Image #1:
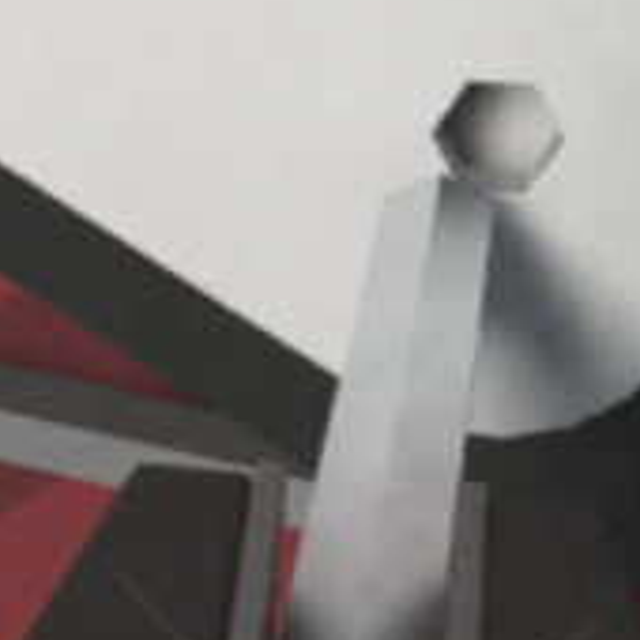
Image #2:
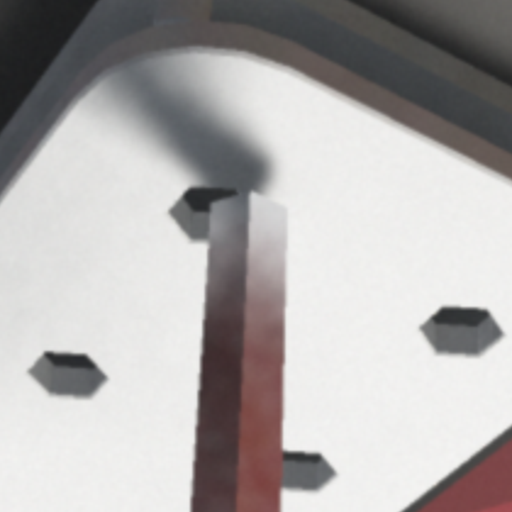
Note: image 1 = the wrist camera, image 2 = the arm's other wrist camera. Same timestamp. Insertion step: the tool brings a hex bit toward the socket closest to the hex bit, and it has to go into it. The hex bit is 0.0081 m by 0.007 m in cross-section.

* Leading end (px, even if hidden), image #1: (435, 228)
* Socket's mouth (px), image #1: (498, 139)
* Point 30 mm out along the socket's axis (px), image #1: (492, 359)
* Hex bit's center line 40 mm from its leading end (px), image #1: (376, 564)
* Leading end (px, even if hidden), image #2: (248, 216)
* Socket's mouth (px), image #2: (212, 216)
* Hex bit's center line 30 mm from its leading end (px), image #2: (235, 506)
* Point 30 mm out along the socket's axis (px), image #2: (179, 487)
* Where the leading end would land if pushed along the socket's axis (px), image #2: (251, 185)
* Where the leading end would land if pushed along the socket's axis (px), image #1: (438, 203)

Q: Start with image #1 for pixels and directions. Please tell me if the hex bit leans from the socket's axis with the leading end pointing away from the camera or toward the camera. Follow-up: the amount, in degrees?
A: Away, 1.2°

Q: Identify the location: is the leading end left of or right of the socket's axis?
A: Left

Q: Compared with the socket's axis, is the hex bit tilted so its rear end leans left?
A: Yes

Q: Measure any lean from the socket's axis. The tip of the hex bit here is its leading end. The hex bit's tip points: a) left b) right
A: b

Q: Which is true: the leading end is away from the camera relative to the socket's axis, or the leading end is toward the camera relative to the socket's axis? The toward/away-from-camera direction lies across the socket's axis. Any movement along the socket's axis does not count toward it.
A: Away

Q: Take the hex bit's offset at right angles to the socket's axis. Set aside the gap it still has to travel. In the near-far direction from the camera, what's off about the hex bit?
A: It's too far from the camera.
